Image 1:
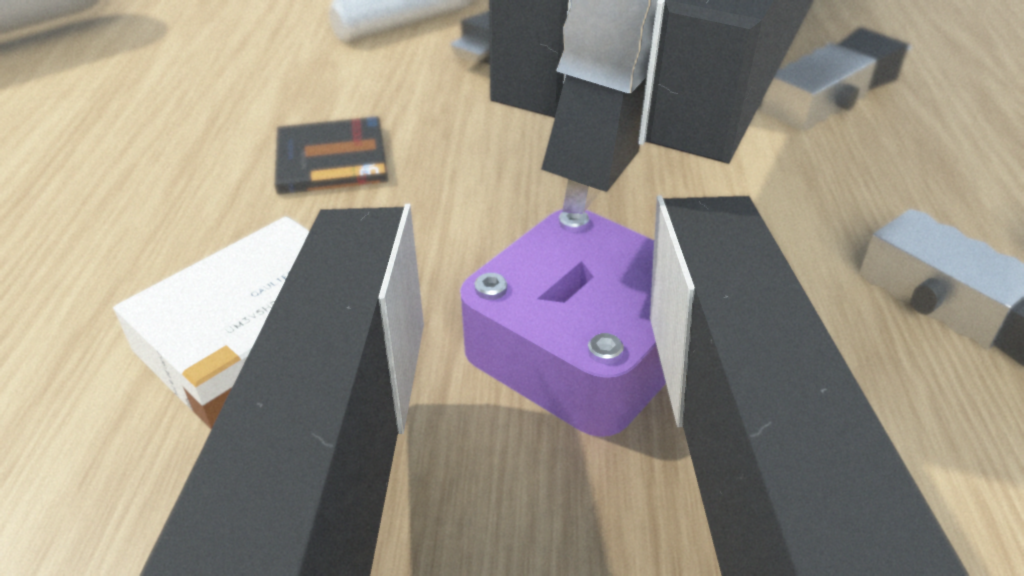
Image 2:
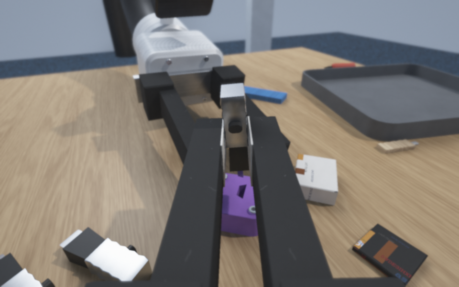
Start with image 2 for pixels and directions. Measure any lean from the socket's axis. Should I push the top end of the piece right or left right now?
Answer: Right
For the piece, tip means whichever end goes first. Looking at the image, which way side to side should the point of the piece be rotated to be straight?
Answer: Left
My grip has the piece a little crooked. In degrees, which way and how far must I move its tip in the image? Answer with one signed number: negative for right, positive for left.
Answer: 5°
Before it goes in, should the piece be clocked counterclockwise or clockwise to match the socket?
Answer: clockwise
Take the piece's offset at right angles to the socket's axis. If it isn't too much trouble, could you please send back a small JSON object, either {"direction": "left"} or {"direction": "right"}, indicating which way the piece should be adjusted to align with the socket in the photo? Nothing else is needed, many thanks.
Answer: {"direction": "right"}
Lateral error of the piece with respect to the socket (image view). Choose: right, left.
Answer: Left
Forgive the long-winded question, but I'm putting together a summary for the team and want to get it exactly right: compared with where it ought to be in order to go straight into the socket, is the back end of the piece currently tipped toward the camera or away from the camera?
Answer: Toward
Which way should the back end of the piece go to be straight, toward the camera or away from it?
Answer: Away from the camera, by 6°.
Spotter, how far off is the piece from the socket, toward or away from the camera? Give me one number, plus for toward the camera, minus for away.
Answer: +2 mm
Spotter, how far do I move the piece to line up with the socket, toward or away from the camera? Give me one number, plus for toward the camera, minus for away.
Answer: -2 mm
